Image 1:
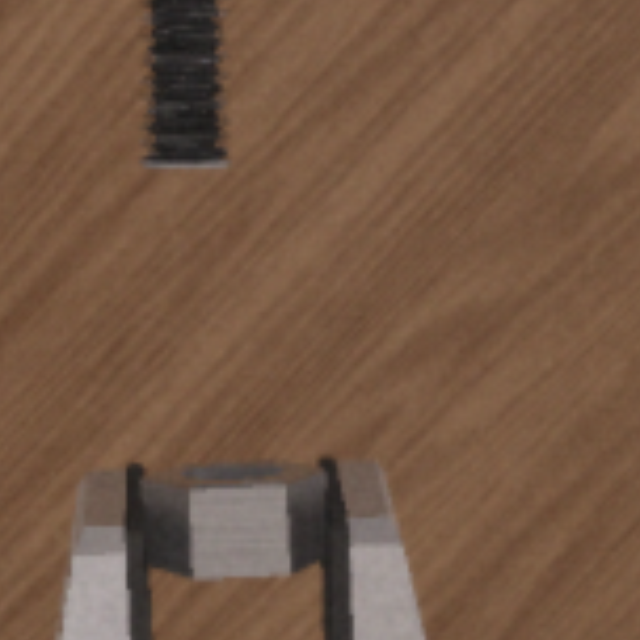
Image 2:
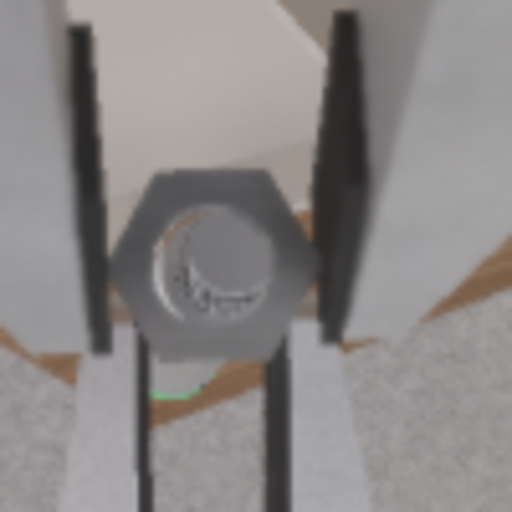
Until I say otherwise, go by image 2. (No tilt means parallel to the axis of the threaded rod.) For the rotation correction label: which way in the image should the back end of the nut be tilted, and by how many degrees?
Right, 2.3°
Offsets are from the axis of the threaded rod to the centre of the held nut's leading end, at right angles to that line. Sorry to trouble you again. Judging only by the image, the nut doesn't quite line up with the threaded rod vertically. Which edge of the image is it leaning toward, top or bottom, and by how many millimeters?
Bottom, 4 mm
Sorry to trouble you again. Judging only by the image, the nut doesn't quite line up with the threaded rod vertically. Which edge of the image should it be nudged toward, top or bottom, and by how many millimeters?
Top, 4 mm
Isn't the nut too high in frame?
No
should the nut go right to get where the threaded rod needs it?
yes
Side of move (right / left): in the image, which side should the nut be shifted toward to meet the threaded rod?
Right
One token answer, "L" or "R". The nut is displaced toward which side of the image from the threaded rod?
L
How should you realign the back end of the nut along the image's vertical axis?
Tilt it up
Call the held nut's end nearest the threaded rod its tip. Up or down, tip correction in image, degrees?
Down 3.9°
